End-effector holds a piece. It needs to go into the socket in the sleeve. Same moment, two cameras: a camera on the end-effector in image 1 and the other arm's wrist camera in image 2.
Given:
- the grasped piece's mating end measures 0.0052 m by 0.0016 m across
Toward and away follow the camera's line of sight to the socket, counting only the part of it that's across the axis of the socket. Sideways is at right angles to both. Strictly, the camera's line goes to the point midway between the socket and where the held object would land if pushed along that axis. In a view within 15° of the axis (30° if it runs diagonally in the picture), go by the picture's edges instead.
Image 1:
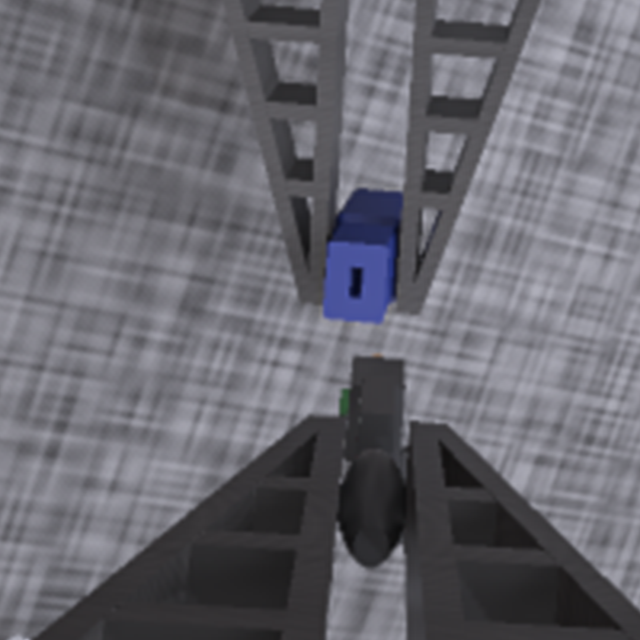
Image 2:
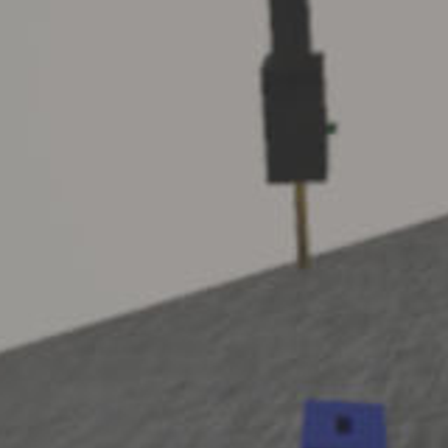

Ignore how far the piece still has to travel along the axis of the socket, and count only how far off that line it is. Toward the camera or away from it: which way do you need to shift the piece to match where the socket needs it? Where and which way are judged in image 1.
Toward

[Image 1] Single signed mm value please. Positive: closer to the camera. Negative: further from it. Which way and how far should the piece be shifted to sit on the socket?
6

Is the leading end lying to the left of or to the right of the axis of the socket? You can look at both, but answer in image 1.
Right

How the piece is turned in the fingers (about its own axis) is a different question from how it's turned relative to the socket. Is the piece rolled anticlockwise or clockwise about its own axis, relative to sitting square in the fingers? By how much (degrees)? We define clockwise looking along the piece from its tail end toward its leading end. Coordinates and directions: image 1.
Can't tell exactly from this view: probably between 11.0° clockwise and 19.0° anticlockwise. A closer look or another angle would help.

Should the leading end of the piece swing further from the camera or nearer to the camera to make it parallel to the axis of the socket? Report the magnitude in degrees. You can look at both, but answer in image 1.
7.1° nearer

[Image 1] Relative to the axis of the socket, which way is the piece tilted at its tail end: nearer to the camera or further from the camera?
Nearer

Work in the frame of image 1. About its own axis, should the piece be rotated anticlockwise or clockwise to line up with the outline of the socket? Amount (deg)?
Hard to tell from this view: probably between 14.0° clockwise and 15.0° anticlockwise. I'd look again from closer, or from another side.
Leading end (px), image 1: (376, 367)
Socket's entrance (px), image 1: (355, 282)
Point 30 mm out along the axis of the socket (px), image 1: (331, 335)
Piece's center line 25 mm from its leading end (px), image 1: (375, 412)
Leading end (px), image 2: (304, 264)
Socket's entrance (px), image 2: (344, 424)
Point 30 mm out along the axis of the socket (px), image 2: (357, 217)
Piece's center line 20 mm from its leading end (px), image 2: (297, 133)
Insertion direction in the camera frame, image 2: [-0.06, 0.99, 0.12]
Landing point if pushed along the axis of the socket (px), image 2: (296, 396)
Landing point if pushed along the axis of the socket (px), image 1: (388, 329)
